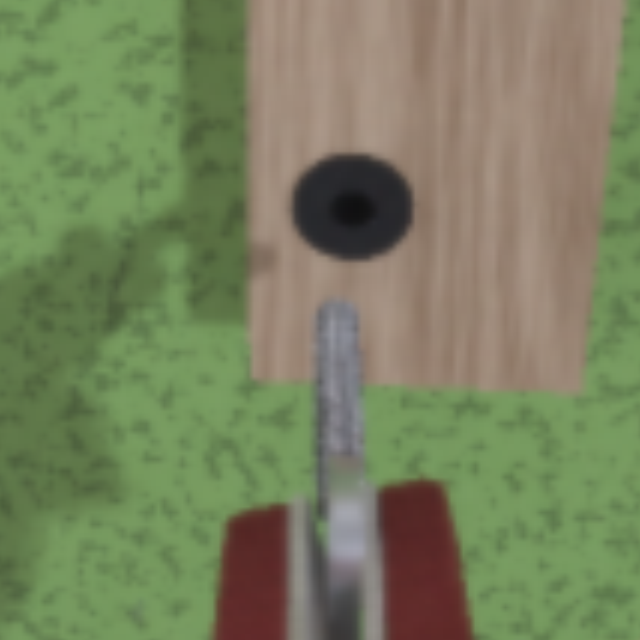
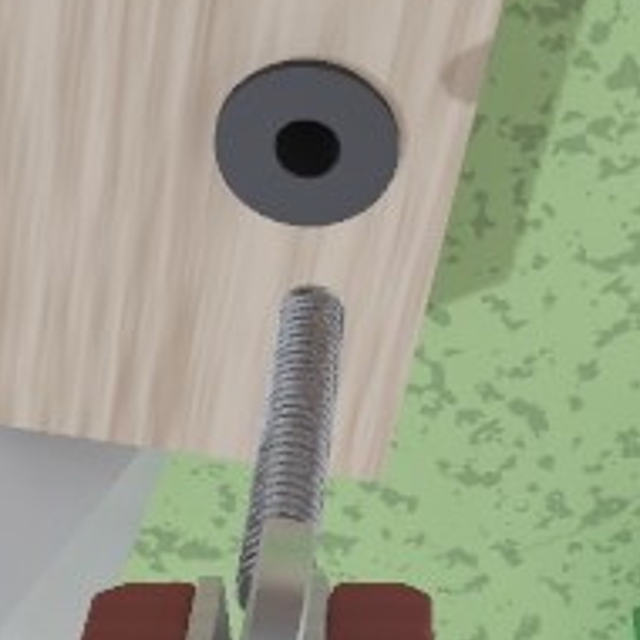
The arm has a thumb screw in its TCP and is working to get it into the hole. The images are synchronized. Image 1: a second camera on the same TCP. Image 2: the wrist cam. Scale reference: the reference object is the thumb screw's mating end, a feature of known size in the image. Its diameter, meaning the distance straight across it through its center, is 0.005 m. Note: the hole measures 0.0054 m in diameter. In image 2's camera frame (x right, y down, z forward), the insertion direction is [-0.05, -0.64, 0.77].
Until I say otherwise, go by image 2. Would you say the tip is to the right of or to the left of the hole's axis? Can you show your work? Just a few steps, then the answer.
Tip at x=313, y=309, hole at x=306, y=149
Gap along the axis ≈ 21.9 mm
Pushed straight in, it lands at x=320, y=153
Its miss has a component of 13.7 px to the right
Scale that way ≈ 12.32 px/mm
Offset = 13.7 / 12.32 = 1.1 mm
Final answer: right

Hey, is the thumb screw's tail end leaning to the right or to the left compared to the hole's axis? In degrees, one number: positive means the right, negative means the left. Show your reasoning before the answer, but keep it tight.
Tip at x=313, y=309
30 mm back along its center line: x=274, y=585
If it were straight, that would be at x=299, y=586
The difference has a component of 25.3 px to the left
At about 16.03 px/mm, that's 25.3 / 16.03 = 1.6 mm
Its tail end leans asin(1.6 / 30) = 3° that way, so its tip points to the right
Final answer: -3
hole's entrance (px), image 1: x=352, y=210
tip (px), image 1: x=336, y=315
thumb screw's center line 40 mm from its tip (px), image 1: x=343, y=580
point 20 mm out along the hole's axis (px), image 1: x=347, y=306
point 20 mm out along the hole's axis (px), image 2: x=298, y=289
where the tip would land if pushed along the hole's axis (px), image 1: x=343, y=209

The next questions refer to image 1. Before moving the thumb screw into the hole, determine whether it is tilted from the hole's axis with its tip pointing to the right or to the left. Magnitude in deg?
left, 3°

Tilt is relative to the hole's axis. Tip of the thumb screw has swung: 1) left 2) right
1
